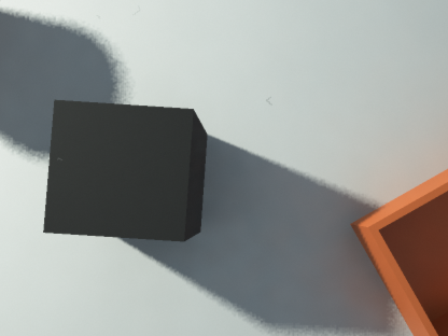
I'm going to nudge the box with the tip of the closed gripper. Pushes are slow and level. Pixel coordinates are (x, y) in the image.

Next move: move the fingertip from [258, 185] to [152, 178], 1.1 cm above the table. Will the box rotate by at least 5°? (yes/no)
no
